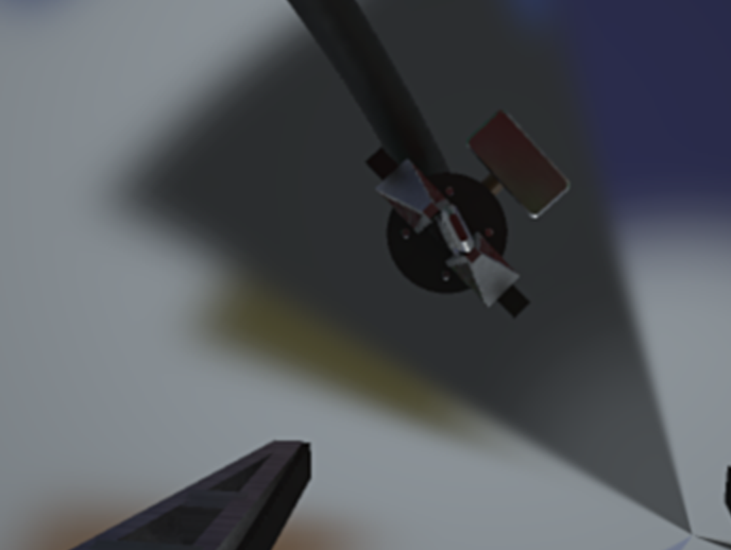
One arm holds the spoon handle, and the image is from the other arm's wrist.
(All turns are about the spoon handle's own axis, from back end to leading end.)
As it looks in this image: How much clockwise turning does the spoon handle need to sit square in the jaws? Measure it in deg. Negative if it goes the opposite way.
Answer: -16.8
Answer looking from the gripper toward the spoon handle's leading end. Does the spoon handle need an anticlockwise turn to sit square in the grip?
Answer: No
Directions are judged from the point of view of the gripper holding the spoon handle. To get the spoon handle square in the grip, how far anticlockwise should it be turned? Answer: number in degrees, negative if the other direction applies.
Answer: -16.8
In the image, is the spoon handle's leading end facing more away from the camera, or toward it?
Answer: Toward
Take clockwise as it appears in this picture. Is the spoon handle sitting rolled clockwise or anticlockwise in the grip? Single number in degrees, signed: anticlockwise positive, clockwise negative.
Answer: -16.8
